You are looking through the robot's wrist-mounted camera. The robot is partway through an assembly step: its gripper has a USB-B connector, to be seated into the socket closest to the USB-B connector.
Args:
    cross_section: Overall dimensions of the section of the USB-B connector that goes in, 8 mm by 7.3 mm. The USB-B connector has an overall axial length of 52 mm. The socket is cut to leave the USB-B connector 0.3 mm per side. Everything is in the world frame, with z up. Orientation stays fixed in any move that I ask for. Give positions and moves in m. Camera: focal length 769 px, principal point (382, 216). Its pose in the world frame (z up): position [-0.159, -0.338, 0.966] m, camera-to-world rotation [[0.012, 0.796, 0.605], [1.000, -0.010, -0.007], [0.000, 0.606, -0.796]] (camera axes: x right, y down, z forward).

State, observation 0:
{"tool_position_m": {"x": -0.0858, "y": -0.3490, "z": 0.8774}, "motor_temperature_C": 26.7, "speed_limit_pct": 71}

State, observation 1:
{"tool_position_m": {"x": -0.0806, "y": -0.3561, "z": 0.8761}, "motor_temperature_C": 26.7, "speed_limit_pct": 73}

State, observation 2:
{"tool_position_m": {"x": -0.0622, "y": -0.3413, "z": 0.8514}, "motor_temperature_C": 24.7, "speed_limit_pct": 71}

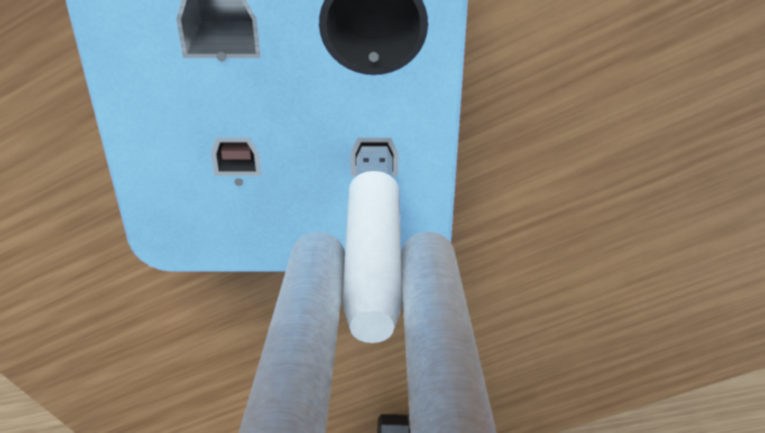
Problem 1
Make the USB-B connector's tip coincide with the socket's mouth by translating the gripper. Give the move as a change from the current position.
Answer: {"x": -0.0001, "y": 0.0000, "z": -0.0012}

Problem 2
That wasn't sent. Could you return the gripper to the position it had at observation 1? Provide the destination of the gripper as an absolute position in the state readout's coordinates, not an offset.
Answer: {"x": -0.0806, "y": -0.3561, "z": 0.8761}

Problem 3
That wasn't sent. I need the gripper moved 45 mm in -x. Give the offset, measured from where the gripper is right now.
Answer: {"x": -0.0450, "y": 0.0000, "z": 0.0000}
